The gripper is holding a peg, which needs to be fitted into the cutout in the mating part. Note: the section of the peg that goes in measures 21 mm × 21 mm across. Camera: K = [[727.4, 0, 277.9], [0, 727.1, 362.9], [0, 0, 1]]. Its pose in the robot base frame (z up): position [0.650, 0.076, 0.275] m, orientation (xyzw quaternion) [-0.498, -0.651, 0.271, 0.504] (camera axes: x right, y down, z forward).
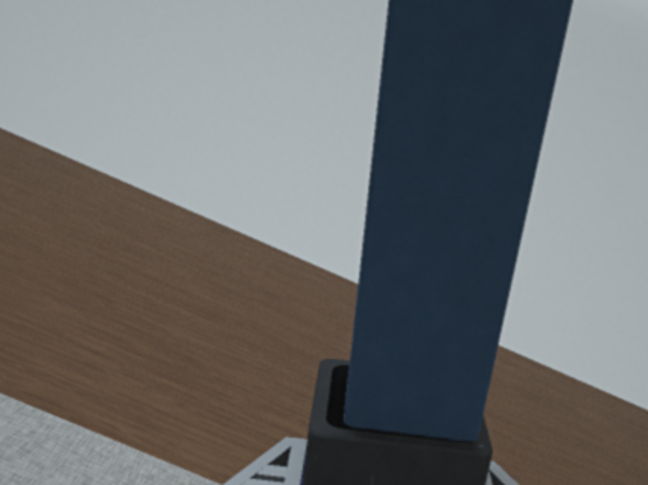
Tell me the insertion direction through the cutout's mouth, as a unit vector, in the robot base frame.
[-0.06, 0.33, -0.94]

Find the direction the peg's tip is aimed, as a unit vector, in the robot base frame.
[-0.12, 0.34, -0.93]

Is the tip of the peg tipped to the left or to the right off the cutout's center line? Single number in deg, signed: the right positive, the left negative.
0

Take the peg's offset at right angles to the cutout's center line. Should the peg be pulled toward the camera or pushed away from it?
pushed

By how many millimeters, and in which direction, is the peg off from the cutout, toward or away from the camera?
1.6 mm toward the camera

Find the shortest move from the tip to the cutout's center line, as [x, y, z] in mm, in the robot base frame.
[-2.0, -1.5, -0.4]

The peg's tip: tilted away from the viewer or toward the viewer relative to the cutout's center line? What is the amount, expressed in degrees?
away, 3°

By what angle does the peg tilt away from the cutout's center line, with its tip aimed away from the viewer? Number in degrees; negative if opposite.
+3

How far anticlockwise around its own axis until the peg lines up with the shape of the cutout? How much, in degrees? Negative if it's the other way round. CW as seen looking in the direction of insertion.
+2

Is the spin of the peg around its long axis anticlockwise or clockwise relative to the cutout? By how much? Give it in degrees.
clockwise, 2°

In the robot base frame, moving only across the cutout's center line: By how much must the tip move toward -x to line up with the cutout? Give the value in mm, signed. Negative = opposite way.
+2.0

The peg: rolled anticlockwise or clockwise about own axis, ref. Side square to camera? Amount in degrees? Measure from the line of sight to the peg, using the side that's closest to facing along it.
anticlockwise, 5°

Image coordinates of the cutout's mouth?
(398, 400)

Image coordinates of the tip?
(409, 402)

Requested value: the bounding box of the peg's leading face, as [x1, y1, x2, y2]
[347, 367, 473, 442]

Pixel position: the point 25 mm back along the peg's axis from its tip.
(431, 262)

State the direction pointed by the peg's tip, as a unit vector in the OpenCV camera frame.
[-0.05, 0.87, 0.48]

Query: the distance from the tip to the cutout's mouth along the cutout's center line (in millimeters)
0.8 mm

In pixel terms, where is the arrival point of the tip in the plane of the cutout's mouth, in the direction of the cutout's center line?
(408, 406)

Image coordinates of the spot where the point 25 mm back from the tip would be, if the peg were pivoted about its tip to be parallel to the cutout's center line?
(432, 259)
